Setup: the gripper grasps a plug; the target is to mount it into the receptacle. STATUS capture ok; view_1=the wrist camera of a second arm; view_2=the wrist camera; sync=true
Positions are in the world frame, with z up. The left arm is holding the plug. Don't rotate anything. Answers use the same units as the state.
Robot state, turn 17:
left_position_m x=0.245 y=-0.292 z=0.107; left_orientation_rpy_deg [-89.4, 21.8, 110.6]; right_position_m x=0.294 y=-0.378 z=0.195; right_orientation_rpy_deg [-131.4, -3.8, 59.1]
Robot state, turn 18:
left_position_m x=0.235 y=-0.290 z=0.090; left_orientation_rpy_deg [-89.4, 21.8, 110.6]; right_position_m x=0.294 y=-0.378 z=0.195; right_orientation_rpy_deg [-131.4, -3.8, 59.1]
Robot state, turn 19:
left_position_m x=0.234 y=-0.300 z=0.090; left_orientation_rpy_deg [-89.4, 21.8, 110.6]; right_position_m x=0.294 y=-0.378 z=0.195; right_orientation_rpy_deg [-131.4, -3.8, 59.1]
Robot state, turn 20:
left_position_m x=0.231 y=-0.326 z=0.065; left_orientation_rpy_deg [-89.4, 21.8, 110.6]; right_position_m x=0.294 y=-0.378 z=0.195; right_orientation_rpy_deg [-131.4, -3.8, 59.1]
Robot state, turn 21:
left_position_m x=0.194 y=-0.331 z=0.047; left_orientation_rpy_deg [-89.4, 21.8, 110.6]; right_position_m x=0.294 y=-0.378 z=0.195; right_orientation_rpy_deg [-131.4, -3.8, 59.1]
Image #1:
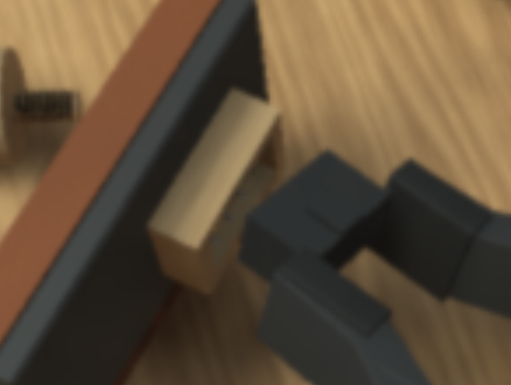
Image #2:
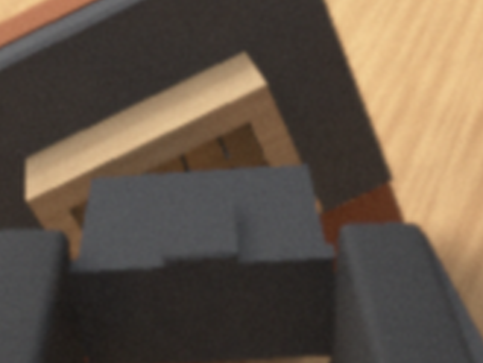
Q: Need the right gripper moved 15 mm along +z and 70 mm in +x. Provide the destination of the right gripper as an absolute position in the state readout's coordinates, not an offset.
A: x=0.364 y=-0.378 z=0.210
